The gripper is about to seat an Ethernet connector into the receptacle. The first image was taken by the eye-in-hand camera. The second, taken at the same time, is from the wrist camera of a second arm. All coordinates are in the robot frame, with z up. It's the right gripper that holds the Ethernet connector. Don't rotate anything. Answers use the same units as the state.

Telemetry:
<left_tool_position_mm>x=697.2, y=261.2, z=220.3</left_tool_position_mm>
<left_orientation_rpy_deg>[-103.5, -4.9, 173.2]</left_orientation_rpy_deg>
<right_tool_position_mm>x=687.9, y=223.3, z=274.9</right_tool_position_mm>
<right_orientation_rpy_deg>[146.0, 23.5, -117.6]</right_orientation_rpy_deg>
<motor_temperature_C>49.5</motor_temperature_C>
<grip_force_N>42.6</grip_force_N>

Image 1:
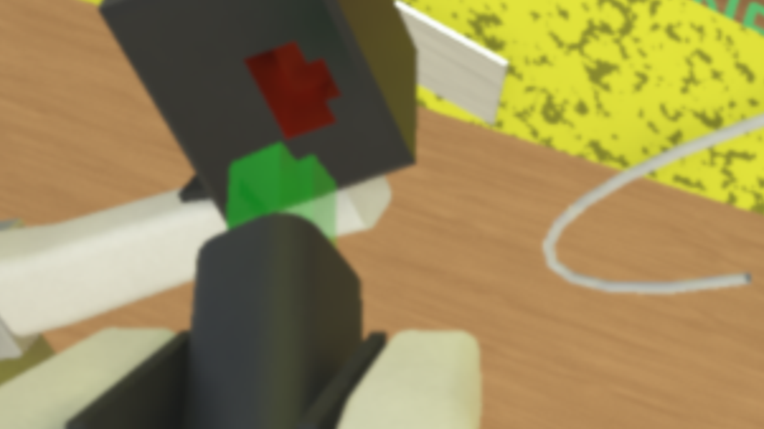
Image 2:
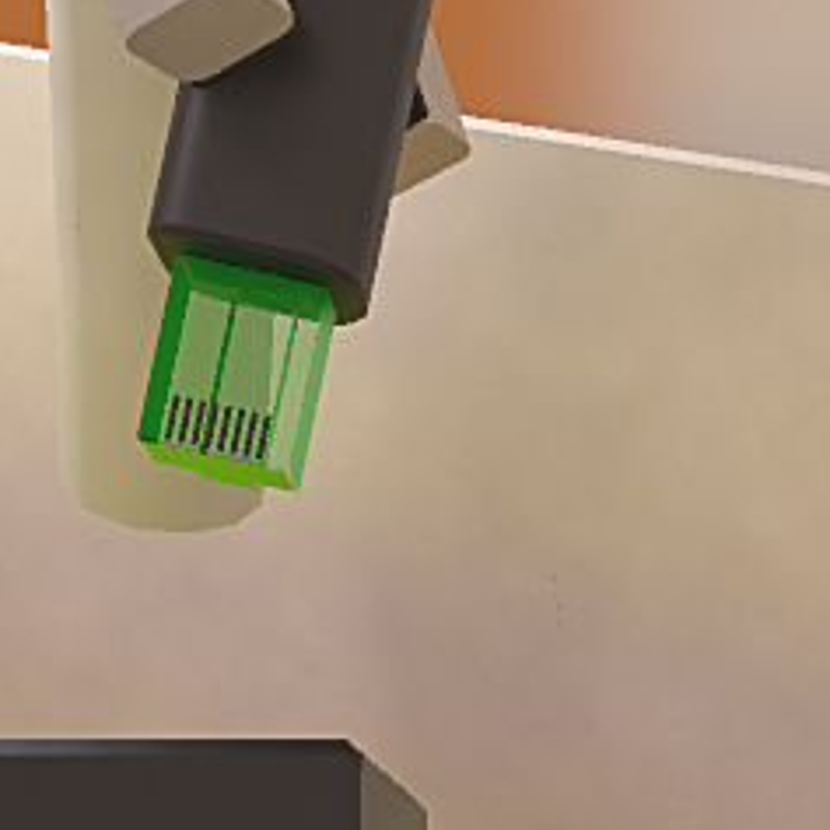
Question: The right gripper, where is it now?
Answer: x=687.9, y=223.3, z=274.9
